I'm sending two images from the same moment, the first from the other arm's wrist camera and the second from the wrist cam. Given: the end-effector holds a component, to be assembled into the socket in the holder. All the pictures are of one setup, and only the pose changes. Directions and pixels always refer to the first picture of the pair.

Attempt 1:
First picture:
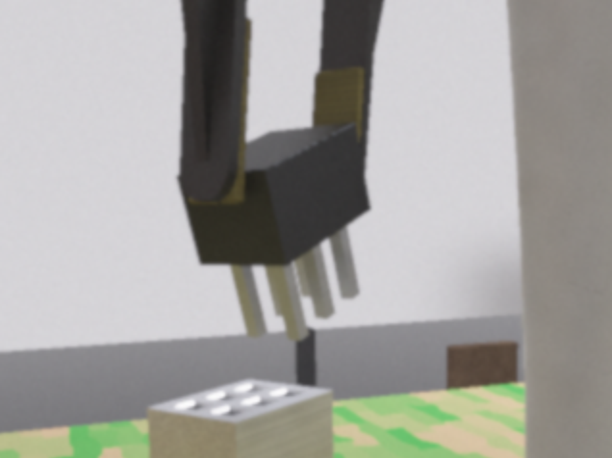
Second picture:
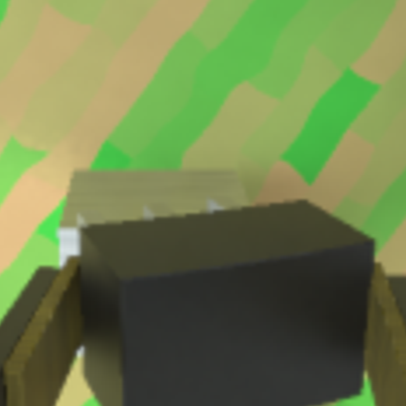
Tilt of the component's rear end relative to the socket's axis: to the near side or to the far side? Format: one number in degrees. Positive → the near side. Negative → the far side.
14

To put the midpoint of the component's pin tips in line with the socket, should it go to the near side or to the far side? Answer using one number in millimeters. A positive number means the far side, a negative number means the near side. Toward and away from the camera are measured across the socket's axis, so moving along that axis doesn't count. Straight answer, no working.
10.4

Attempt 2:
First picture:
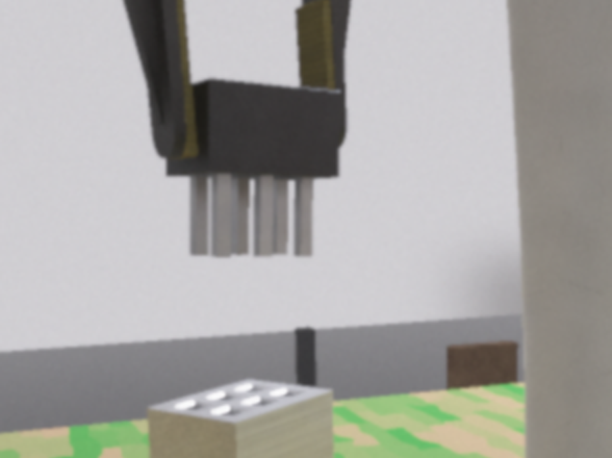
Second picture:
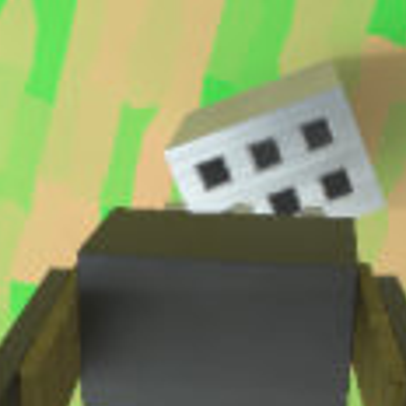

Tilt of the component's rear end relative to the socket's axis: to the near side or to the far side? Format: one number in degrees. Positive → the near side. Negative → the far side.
-1

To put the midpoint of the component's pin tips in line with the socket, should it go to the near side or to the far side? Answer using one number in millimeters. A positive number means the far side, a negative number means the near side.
-4.6
